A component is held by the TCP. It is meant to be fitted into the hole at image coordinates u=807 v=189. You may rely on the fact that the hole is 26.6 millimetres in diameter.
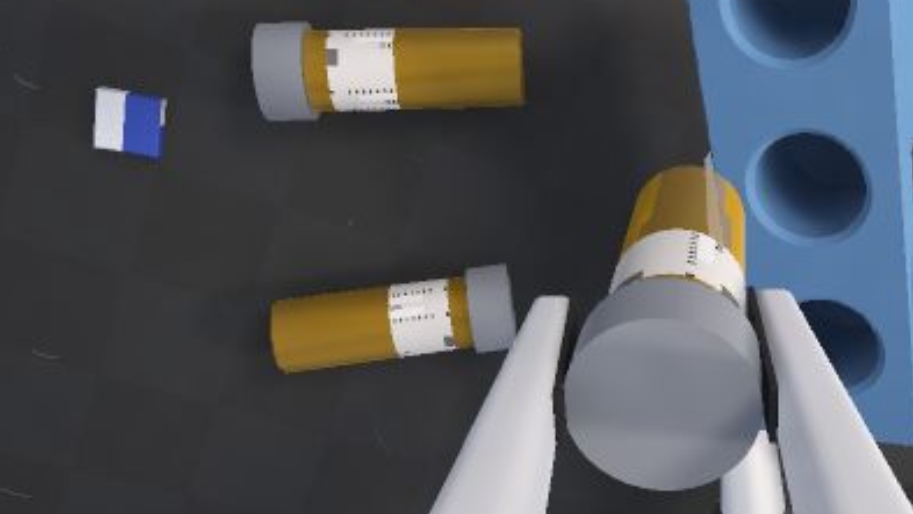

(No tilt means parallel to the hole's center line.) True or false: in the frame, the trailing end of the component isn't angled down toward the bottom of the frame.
True

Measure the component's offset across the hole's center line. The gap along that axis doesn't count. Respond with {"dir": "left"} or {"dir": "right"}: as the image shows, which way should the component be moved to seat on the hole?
{"dir": "right"}

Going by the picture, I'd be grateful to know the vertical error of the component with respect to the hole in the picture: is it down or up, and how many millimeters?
Up, 3 mm

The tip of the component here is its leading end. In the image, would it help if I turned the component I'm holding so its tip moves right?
Yes

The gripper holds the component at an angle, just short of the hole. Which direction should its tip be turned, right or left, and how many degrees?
Right, 17 degrees

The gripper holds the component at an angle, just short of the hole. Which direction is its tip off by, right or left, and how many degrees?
Left, 17 degrees
